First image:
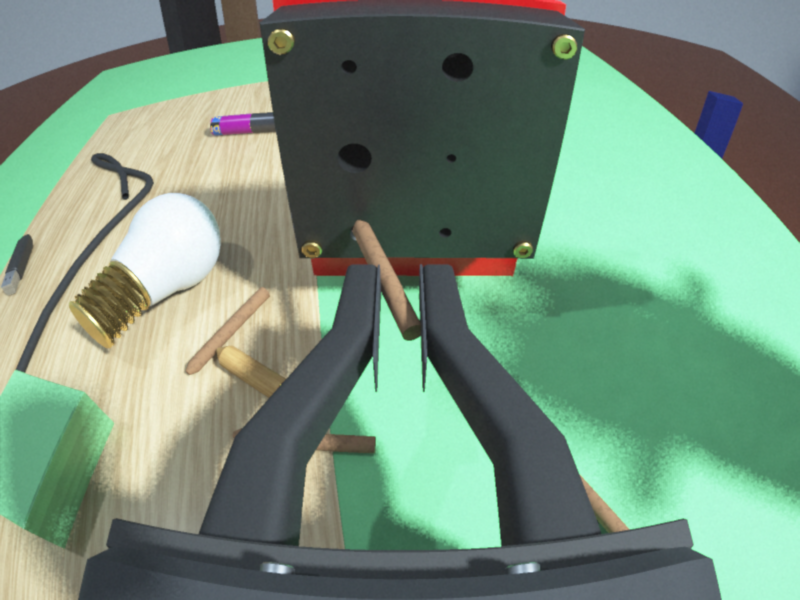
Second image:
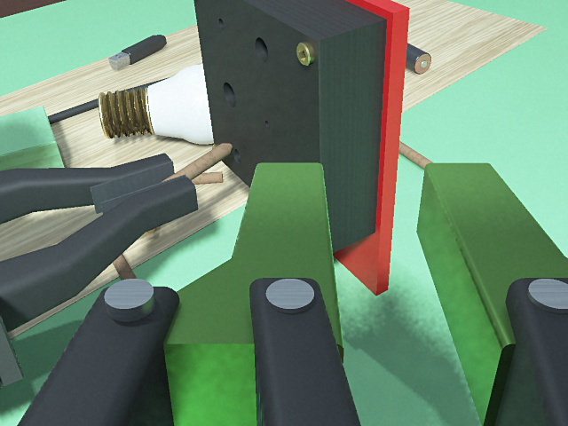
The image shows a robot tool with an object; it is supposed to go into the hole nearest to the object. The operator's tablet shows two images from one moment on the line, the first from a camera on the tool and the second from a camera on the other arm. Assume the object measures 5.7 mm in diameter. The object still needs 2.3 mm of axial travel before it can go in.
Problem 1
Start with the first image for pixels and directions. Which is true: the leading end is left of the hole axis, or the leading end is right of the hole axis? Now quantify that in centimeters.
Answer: 0.1 cm left
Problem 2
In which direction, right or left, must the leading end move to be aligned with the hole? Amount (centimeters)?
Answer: 0.1 cm right
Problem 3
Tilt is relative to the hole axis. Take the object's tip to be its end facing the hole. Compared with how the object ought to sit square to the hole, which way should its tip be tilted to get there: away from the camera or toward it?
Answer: Toward it
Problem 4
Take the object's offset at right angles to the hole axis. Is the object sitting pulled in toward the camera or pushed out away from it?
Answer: Pulled in toward the camera, 6 mm.
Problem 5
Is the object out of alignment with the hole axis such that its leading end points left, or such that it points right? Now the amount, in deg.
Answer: 20 degrees left
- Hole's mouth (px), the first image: (359, 232)
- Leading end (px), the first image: (358, 223)
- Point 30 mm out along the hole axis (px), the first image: (353, 300)
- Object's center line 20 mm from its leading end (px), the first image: (377, 262)
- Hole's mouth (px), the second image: (236, 156)
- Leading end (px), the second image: (230, 146)
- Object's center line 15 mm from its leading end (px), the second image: (205, 162)
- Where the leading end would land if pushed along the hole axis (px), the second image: (235, 144)
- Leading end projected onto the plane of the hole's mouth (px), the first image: (358, 219)
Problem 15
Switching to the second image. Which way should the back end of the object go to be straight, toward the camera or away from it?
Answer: Away from the camera, by 17°.
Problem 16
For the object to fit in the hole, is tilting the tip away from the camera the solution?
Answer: No
